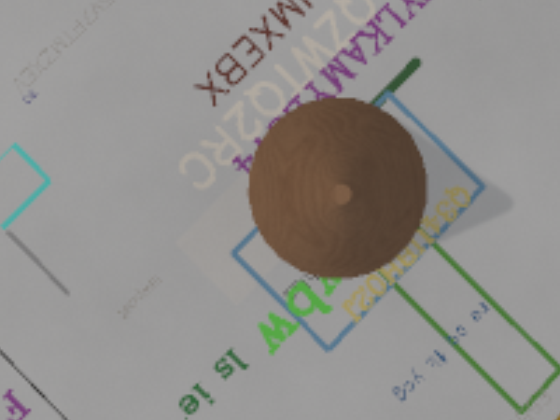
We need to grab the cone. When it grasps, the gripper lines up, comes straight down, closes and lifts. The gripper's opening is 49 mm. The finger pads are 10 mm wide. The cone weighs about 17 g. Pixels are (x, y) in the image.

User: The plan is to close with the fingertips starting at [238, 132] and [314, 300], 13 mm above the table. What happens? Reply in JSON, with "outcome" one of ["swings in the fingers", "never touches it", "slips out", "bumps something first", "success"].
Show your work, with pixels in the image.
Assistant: Way in: clear.
The fingers overlap it by 8 mm from their tips.
They meet a corner or a slope.
That's too steep for friction to hold.
Answer: {"outcome": "slips out"}
